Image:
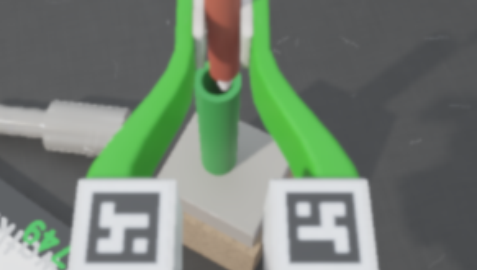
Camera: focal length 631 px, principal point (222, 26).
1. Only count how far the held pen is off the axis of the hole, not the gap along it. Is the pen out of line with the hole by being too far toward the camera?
Yes

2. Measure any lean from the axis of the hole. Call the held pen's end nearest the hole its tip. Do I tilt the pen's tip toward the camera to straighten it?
Yes.

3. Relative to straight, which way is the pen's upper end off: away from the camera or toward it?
Its upper end is off toward the camera.

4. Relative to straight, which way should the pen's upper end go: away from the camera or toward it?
Its upper end should go away from the camera.

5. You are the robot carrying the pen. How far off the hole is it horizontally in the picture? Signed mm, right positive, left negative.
+2 mm

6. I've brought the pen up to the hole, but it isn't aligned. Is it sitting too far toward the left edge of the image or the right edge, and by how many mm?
The right edge, 2 mm
